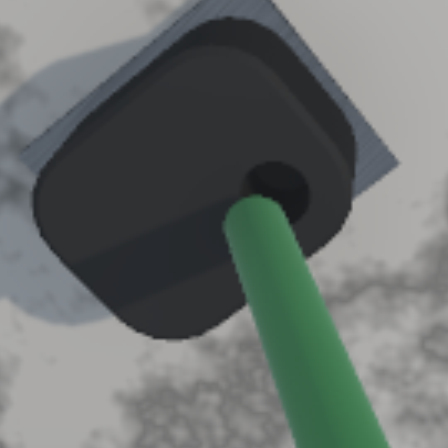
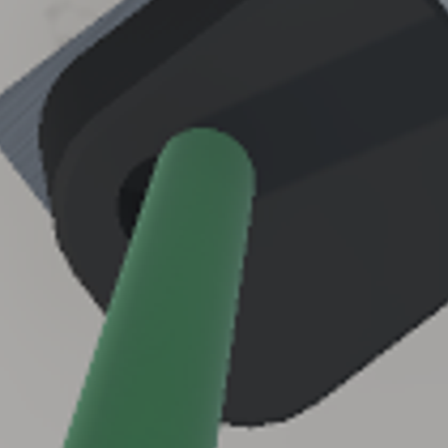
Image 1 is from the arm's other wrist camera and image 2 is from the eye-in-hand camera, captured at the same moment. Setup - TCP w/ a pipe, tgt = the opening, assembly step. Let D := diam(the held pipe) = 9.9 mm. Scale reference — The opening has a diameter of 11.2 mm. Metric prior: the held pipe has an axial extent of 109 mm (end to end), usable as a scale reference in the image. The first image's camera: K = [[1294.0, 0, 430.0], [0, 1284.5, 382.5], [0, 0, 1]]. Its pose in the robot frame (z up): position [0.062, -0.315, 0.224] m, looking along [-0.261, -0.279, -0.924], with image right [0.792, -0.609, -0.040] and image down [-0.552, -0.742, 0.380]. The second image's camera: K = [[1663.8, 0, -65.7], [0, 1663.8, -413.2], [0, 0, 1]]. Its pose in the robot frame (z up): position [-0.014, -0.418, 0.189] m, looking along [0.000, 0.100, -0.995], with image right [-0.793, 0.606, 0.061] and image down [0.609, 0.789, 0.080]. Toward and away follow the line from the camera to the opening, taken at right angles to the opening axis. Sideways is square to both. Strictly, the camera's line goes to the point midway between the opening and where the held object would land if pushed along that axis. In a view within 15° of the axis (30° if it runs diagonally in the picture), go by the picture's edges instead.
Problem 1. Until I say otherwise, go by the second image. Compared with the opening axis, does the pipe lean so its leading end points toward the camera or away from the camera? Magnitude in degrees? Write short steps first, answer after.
Leading end at (205, 177)
50 mm back along its center line: (153, 395)
If it were straight, that would be at (318, 424)
The difference has a component of 80.6 px toward the camera
At about 13.87 px/mm, that's 80.6 / 13.87 = 5.8 mm
Its back end leans asin(5.8 / 50) = 7° that way, so its leading end points away from the camera
Answer: away, 7 degrees
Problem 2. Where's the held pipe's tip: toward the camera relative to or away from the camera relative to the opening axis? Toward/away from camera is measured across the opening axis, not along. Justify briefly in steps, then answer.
The second image: leading end at (205, 177), opening at (171, 207)
The first image: leading end at (255, 225), opening at (275, 195)
Let g be the gap along the axis, d the offset away from the second image's camera, and s the offset to the right in the second image
s ≈ 4.4 mm
In the second image it looks -1.5 mm out along the axis: 0.37 g + 0.93 d - 0.03 s = -1.5
In the first image it looks 5.5 mm out along the axis: 0.33 g - 0.72 d + 0.61 s = 5.5
Solving: g = 2.9 mm, d = -2.6 mm
Answer: toward
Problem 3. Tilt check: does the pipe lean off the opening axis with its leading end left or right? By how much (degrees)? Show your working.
Leading end at (205, 177)
50 mm back along its center line: (153, 395)
If it were straight, that would be at (318, 424)
The difference has a component of 141.4 px left
At about 13.87 px/mm, that's 141.4 / 13.87 = 10.2 mm
Its back end leans asin(10.2 / 50) = 12° that way, so its leading end points right
Answer: right, 12 degrees
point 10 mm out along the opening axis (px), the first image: (269, 216)
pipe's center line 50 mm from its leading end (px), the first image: (311, 368)
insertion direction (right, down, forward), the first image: [-0.02, -0.45, 0.89]
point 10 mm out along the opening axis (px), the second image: (185, 245)
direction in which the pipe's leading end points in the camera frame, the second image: [0.23, 0.03, 0.97]
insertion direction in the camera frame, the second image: [0.00, 0.00, 1.00]
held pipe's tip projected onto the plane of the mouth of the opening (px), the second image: (200, 167)
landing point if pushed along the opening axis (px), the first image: (257, 219)
